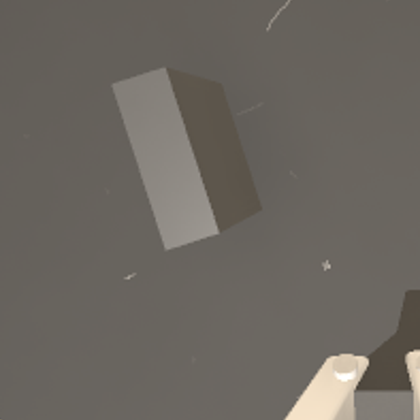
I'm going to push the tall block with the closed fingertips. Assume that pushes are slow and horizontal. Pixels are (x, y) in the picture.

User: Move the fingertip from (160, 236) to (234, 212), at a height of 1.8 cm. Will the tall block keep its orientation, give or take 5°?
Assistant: No.
